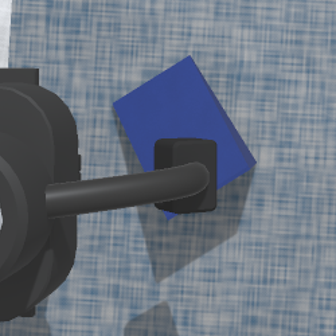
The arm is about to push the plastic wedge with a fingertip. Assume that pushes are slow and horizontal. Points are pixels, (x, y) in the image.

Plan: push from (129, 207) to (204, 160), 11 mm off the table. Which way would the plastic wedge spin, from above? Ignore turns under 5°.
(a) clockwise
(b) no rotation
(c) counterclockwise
c
